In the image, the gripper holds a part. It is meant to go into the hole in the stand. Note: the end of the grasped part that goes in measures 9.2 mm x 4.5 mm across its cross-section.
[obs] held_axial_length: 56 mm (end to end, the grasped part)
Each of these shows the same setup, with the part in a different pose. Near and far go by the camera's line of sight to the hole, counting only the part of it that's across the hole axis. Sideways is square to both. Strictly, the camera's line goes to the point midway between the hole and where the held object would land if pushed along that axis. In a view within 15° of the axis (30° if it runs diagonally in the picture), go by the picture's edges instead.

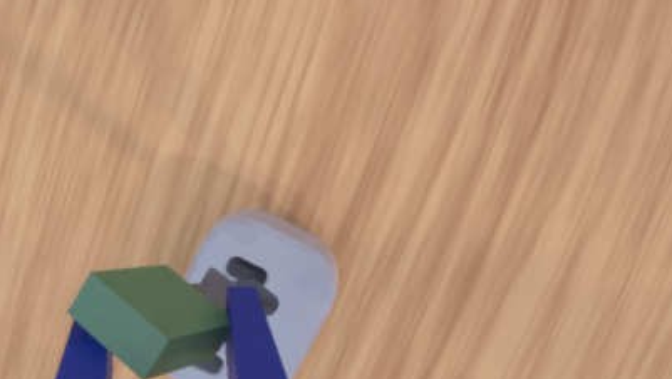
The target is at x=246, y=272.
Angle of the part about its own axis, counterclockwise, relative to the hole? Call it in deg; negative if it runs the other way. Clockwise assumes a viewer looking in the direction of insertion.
-5.9
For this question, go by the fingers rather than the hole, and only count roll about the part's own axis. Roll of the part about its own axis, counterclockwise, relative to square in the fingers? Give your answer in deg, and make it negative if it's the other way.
-34.1
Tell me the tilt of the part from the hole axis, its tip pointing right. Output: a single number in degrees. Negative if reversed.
19.9
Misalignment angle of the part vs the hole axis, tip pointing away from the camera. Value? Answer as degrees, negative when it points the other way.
2.8
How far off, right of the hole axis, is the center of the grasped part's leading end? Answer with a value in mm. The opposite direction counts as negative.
5.5
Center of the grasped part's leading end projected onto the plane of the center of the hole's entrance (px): x=269, y=282

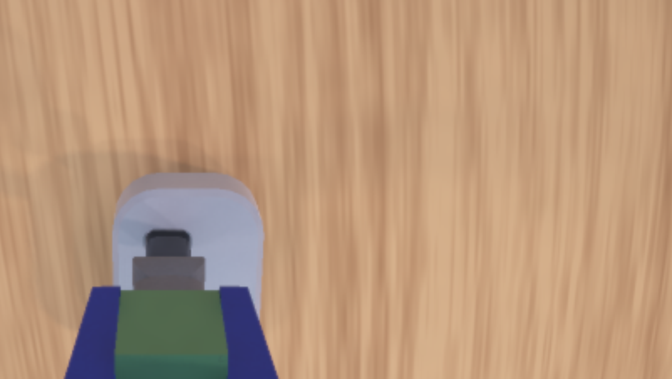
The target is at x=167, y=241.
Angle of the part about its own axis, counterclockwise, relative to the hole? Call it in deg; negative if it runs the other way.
0.0
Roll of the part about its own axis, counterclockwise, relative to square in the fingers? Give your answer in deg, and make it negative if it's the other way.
0.0
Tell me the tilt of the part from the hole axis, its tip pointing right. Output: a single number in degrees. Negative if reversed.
0.0
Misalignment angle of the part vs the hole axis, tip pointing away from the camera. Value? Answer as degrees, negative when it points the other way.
0.0
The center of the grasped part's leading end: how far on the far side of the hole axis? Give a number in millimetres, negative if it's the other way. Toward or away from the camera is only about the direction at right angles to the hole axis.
0.0
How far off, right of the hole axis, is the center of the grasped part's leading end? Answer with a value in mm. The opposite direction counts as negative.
0.0
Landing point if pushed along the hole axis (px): x=167, y=241

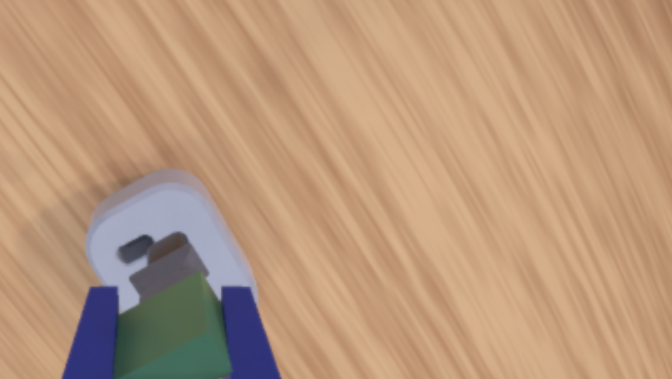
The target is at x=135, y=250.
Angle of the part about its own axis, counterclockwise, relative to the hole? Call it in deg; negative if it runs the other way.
1.0
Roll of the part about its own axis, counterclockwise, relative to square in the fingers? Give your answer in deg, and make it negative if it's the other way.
30.7
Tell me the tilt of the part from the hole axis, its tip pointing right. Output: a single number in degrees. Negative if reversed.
0.0
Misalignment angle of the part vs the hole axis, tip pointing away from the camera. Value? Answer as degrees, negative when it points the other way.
0.0
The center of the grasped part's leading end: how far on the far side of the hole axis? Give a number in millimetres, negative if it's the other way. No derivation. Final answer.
-9.8
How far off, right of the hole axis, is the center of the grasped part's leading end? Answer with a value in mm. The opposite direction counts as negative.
7.1
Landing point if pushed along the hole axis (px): x=167, y=211

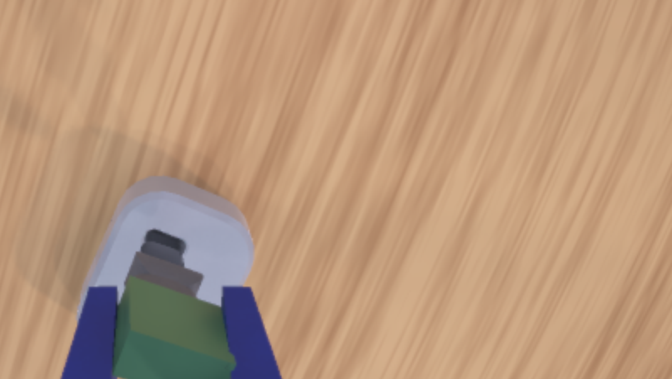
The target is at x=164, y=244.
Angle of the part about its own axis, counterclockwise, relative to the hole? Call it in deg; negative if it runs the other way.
2.8
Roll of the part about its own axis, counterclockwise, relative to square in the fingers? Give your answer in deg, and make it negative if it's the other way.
-20.6
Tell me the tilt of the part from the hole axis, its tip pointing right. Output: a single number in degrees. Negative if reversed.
-1.8
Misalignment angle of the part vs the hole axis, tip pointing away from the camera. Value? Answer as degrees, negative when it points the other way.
3.3
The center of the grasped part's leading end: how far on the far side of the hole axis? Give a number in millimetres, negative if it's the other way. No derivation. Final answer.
-1.5
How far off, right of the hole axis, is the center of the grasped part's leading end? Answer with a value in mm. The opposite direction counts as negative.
-1.0
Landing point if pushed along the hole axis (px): x=160, y=238

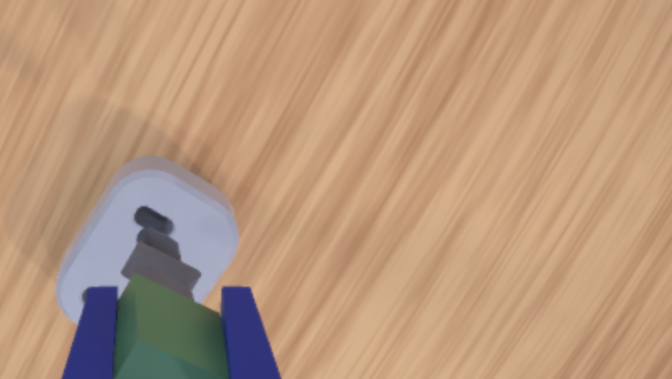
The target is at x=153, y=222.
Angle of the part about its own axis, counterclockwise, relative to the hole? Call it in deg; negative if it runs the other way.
3.4
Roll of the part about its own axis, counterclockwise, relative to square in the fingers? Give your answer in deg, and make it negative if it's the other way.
-28.8
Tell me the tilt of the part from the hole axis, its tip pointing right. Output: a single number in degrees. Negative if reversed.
-3.0
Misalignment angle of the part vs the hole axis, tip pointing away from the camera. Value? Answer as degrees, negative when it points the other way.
-1.9
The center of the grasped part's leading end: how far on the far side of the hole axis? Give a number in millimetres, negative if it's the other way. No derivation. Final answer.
-1.2
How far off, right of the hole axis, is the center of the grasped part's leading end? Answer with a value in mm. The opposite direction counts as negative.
0.7
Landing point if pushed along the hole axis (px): x=157, y=217

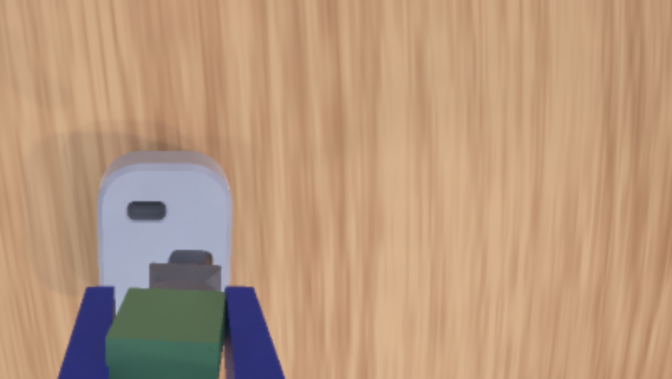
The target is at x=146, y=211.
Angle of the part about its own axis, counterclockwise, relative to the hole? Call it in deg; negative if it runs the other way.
0.0
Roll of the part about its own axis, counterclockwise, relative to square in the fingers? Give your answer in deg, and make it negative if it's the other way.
-0.3
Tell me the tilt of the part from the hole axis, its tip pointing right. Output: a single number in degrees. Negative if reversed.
6.6
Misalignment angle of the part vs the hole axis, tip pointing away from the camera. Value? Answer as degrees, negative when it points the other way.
5.3
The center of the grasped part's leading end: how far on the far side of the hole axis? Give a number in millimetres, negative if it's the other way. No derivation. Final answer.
1.9
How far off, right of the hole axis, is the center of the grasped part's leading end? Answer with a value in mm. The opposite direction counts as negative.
9.9
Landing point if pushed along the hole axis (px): x=188, y=218
